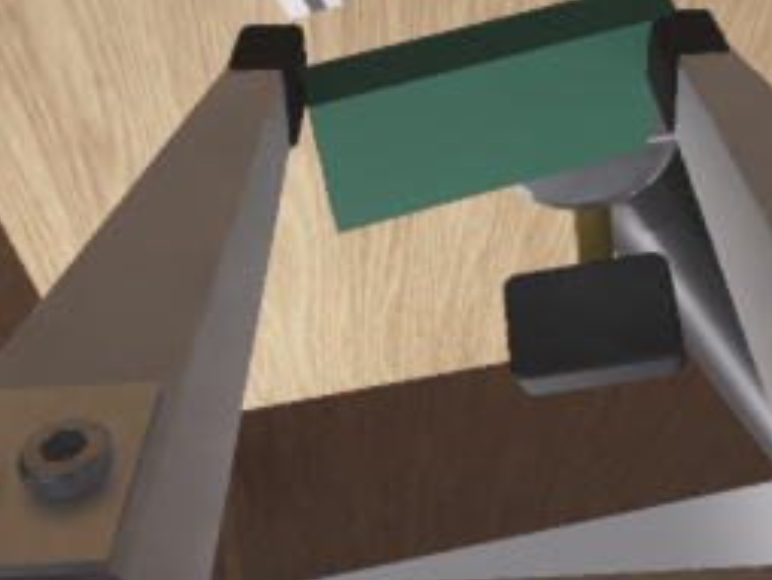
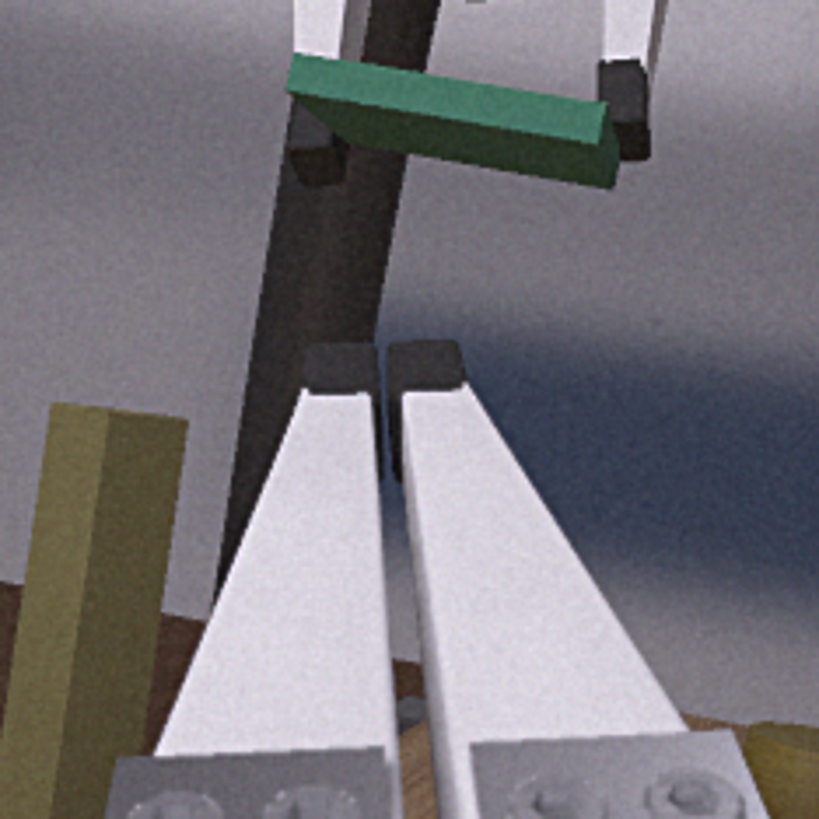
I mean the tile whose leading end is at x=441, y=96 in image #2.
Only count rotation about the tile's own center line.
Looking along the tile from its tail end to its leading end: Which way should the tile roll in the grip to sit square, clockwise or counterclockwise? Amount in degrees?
15° clockwise
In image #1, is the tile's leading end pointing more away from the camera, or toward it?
away
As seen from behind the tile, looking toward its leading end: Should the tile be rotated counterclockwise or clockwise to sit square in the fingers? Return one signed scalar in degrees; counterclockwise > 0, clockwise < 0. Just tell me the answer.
-15
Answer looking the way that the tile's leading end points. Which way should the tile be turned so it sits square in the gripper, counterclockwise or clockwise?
clockwise
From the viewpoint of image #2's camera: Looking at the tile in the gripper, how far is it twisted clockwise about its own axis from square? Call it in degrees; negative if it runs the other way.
15
